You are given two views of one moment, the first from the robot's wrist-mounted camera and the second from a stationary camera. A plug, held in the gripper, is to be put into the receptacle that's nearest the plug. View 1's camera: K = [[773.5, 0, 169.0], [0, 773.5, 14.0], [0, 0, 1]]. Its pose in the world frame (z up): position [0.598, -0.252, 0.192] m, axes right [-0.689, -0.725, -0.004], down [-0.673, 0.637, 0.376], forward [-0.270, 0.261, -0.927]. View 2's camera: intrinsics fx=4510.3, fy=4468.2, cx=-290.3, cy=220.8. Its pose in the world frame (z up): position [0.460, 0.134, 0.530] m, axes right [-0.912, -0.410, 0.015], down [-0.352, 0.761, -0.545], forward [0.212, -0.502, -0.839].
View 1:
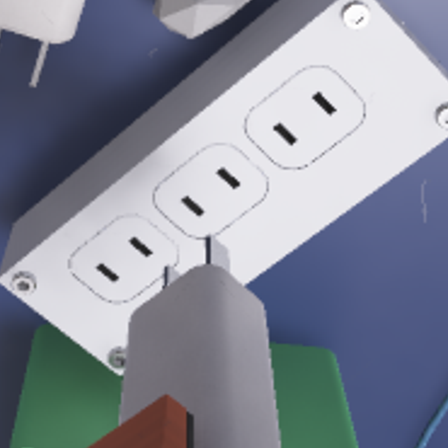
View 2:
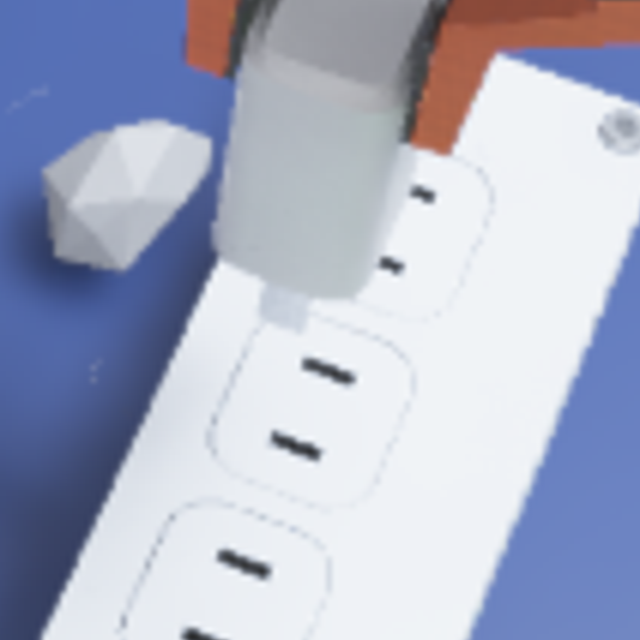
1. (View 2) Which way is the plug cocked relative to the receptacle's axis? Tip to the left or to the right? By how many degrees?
right, 1°
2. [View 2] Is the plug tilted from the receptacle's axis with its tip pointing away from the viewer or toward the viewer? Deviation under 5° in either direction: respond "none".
none
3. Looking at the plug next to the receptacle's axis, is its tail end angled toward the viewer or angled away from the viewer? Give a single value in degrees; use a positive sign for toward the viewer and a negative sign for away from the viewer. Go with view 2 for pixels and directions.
1
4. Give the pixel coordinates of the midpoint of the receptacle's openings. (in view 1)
(210, 192)
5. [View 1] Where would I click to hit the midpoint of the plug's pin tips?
(196, 257)
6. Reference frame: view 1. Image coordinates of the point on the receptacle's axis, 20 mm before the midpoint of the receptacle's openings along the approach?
(214, 241)
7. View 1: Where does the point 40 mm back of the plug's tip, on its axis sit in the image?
(197, 406)
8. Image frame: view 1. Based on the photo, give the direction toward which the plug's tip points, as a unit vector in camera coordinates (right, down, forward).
[0.03, -0.37, 0.93]
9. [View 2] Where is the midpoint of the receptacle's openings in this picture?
(312, 408)
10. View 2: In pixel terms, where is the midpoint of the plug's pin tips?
(298, 285)
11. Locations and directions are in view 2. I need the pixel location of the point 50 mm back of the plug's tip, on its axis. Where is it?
(342, 62)
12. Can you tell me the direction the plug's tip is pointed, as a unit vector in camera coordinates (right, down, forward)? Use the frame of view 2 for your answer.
[0.01, 0.54, 0.84]
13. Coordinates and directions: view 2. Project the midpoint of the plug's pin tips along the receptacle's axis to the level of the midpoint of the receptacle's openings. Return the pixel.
(270, 402)
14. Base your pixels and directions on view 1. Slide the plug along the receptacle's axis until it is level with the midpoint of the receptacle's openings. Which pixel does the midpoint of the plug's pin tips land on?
(192, 183)
